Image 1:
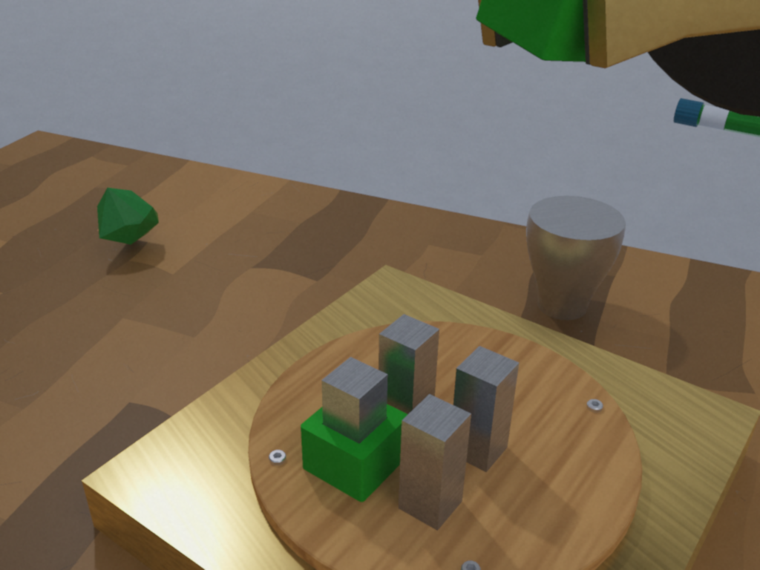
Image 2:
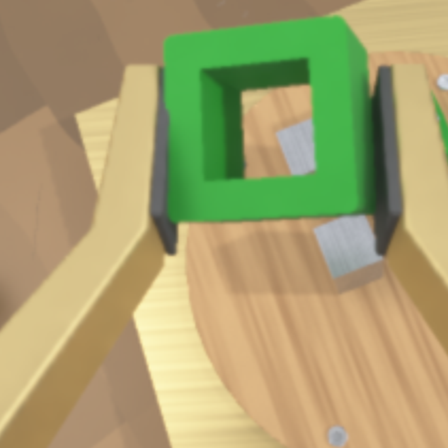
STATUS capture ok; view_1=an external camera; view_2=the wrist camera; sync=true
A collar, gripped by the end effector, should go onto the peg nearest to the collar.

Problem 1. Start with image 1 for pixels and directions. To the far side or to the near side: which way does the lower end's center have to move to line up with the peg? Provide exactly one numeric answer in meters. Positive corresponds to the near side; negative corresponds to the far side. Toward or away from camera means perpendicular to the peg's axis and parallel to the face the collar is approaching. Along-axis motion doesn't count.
-0.0020

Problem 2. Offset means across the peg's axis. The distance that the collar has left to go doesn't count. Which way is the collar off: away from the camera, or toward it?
toward

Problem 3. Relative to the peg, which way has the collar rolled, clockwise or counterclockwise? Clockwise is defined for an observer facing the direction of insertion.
Clockwise

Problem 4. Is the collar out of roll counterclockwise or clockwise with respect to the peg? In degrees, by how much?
19.6° clockwise

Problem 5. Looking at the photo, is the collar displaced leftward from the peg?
No

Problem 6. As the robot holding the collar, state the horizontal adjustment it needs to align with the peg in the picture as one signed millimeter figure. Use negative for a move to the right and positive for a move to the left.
+3.7 mm

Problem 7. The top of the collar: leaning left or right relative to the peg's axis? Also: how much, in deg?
13.6° right

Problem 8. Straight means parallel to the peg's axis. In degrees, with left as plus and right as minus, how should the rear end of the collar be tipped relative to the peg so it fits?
+13.6°
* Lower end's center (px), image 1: (543, 41)
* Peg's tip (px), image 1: (487, 365)
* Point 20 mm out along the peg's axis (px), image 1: (495, 300)
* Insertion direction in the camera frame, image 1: [-0.02, 0.84, 0.54]
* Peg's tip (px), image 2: (347, 243)
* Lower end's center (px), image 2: (291, 135)
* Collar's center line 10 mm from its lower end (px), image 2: (269, 125)
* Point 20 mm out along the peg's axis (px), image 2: (344, 225)
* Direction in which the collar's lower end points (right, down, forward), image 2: [0.27, 0.15, 0.95]
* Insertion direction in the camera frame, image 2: [0.13, 0.34, 0.93]
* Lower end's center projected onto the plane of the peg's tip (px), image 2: (330, 249)
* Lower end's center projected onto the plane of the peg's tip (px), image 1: (501, 372)

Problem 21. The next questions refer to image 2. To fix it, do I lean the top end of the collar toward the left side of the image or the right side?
Right side

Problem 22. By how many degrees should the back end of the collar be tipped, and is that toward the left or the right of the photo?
8.4°, toward the right.

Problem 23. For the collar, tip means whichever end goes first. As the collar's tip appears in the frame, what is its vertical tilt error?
Tip tilted up

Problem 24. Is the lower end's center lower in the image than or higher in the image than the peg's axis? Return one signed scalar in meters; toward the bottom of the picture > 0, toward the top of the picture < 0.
+0.0012

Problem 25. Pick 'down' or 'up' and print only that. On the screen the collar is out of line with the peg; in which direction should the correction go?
up
